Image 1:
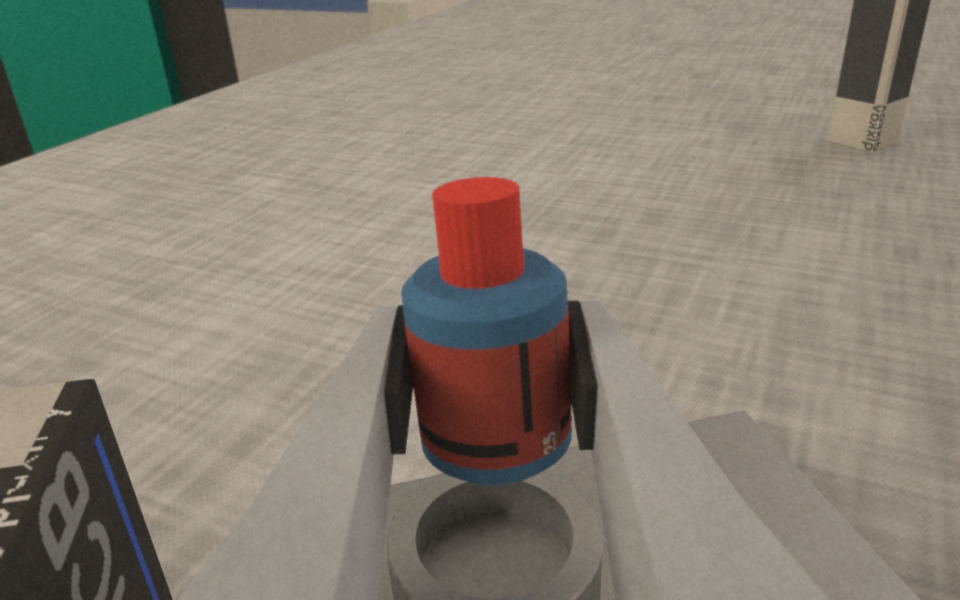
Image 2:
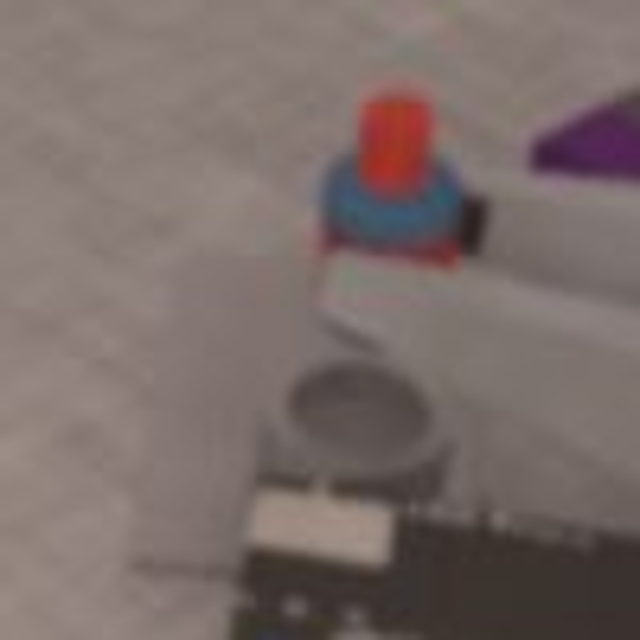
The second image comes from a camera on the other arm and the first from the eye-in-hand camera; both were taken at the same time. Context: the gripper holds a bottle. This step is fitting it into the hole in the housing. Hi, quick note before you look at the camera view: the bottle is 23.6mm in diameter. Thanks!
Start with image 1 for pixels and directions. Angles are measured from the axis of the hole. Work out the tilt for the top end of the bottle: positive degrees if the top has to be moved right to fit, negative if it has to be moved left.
+2°
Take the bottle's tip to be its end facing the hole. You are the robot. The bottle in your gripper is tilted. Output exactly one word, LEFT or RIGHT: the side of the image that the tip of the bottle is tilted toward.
RIGHT
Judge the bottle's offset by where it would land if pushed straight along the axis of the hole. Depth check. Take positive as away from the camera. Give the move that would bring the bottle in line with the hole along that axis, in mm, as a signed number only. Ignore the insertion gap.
+1
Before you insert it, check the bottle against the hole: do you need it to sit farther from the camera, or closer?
Farther
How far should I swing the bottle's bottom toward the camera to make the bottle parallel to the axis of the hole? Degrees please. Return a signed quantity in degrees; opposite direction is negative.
-4
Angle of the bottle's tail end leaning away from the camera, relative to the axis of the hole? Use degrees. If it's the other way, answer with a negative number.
4
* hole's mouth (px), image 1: (494, 532)
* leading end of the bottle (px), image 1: (497, 444)
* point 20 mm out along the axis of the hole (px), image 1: (489, 442)
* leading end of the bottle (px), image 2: (382, 317)
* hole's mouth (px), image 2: (360, 407)
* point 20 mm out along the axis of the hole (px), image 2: (374, 322)
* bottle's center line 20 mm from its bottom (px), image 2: (389, 224)
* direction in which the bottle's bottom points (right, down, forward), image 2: [0.00, 0.71, 0.70]
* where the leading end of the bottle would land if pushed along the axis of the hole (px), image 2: (368, 405)
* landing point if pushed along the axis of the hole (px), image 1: (500, 538)
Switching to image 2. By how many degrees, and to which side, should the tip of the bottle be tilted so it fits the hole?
4° to the left
